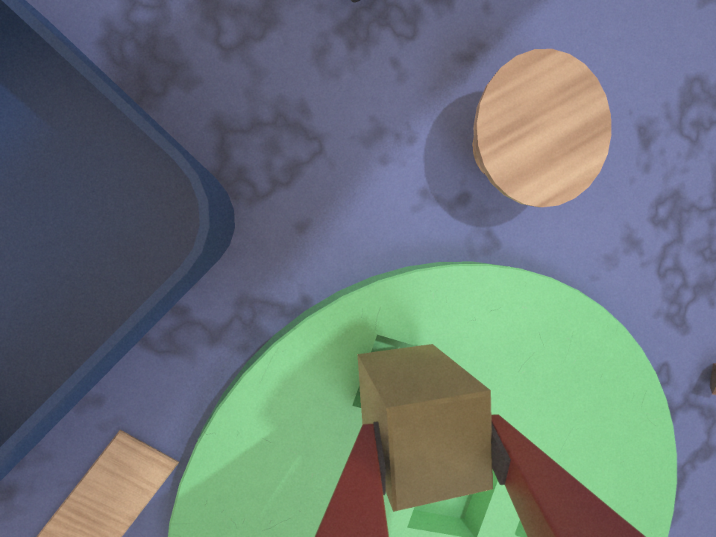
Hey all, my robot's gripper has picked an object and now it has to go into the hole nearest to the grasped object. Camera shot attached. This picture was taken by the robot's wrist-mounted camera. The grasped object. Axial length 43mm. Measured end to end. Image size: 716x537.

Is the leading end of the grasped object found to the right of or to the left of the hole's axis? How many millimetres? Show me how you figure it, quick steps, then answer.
Leading end at (397,385), hole at (398,379)
Gap along the axis ≈ 7.1 mm
Pushed straight in, it lands at (391,377)
Its miss has a component of 7.0 px left
Scale that way ≈ 2.28 px/mm
Offset = 7.0 / 2.28 = 3.1 mm
Final answer: Left, 3.1 mm
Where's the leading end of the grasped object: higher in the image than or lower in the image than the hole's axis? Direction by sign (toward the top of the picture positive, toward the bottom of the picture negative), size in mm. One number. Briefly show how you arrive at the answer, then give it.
Leading end at (397,385), hole at (398,379)
Gap along the axis ≈ 7.1 mm
Pushed straight in, it lands at (391,377)
Its miss has a component of 2.4 px toward the top of the picture
Scale that way ≈ 2.28 px/mm
Offset = 2.4 / 2.28 = 1.1 mm
Final answer: 1.1
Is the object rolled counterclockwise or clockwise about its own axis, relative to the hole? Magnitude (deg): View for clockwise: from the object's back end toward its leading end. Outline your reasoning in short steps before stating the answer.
Across its leading end, its midline runs from (361,390) to (431,379)
Matched to the hole, that would run from (363,376) to (428,393)
So it's rolled about 23° counterclockwise
Final answer: Counterclockwise, 23°
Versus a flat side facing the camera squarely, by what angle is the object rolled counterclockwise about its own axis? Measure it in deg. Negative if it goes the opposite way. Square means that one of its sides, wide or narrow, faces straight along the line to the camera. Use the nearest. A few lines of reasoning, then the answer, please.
Across its leading end, its midline runs from (361,390) to (431,379)
Square to the camera, that would run from (367,407) to (425,363)
So it's rolled about 30° clockwise
Final answer: -30
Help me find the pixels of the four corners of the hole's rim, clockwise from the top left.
(377,334), (444,354), (419,422), (352,405)
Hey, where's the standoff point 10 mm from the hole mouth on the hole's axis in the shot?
(406,390)
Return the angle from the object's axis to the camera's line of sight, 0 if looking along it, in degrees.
30°
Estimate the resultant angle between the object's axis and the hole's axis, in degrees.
0°
